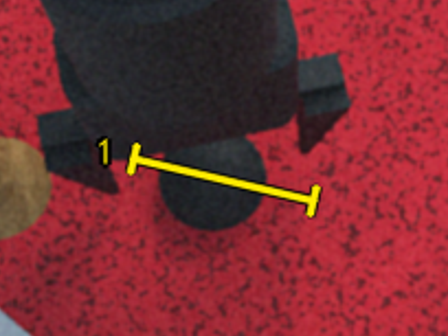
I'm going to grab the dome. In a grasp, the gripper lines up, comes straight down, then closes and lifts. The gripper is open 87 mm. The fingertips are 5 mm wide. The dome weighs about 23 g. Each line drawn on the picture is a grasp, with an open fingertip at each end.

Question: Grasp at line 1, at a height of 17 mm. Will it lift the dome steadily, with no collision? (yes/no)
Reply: no
